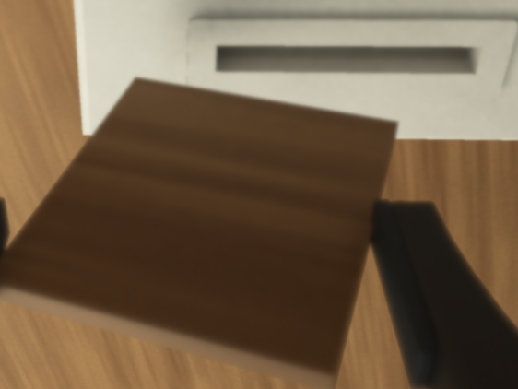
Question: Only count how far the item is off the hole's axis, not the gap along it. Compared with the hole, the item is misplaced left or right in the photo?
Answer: Left

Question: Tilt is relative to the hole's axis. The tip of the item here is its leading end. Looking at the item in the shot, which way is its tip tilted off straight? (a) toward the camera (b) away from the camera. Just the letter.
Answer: b

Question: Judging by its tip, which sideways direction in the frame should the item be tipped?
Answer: Left

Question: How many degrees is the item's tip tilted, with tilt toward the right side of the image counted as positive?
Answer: 18°
